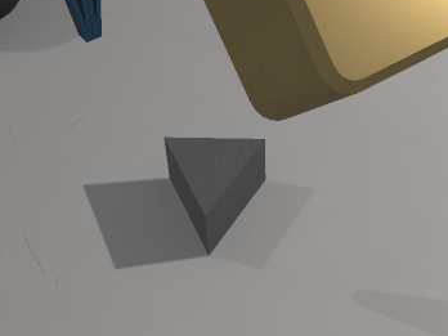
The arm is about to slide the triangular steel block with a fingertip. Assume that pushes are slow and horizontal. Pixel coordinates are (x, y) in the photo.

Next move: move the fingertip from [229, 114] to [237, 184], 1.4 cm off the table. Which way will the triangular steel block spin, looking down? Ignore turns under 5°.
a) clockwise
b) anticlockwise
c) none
a
